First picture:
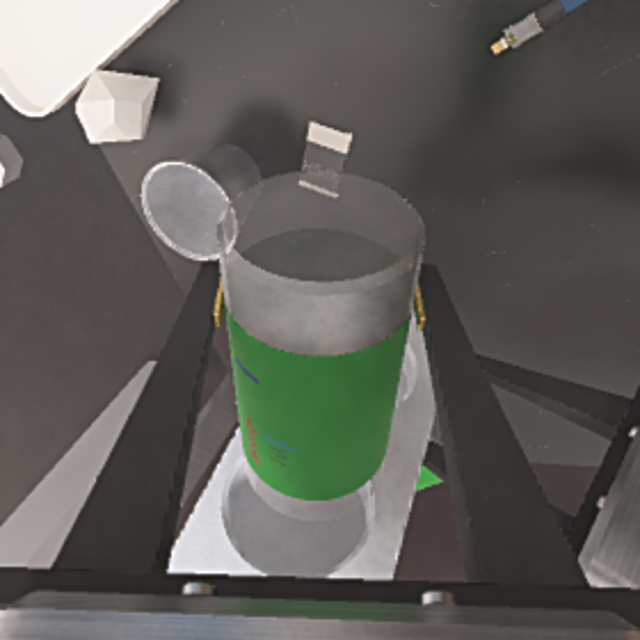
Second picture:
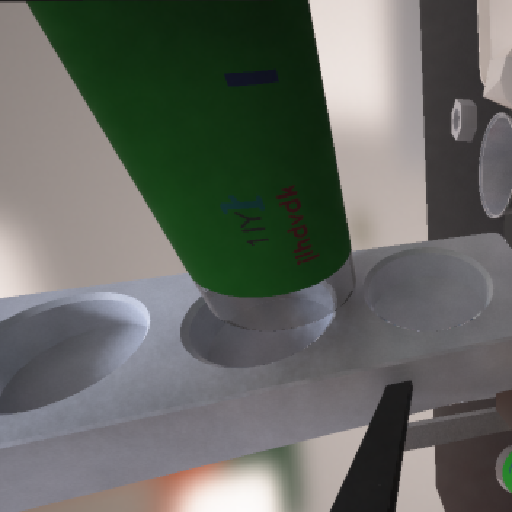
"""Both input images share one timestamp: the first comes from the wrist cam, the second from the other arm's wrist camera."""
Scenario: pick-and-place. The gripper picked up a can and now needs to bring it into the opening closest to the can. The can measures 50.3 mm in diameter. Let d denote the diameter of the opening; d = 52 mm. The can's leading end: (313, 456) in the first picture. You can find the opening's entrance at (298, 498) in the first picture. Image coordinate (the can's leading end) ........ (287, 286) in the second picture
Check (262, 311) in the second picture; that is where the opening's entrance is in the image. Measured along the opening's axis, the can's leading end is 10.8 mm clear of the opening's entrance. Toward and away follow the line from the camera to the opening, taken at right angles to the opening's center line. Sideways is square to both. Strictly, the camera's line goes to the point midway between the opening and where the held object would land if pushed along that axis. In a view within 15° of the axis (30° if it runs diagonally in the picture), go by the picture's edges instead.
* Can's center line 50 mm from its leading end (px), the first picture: (316, 366)
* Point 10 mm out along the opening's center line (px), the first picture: (297, 485)
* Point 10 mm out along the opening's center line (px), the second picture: (252, 291)
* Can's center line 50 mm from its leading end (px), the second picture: (232, 135)
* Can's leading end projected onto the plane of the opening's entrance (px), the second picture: (296, 308)
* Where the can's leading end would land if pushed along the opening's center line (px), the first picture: (313, 470)
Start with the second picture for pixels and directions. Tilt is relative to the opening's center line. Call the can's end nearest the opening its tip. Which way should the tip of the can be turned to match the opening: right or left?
Right
